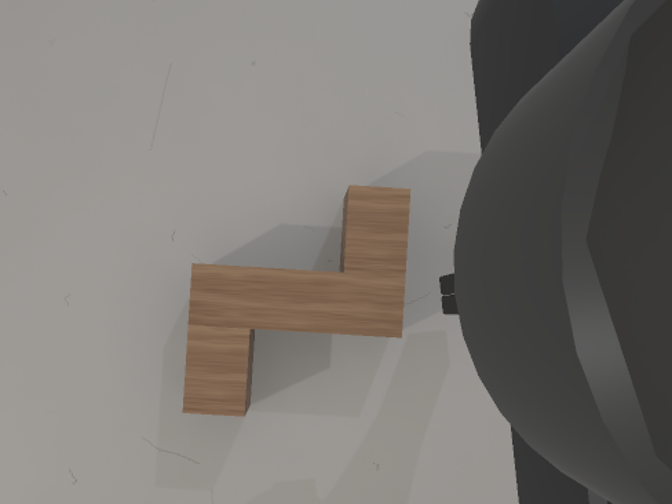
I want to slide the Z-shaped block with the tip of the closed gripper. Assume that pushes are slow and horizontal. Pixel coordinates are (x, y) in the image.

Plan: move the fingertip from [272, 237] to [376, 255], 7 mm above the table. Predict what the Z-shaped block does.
It slides, and turns clockwise by about 15° (seen from above).

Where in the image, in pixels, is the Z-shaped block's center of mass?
[297, 301]

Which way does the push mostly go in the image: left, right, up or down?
right
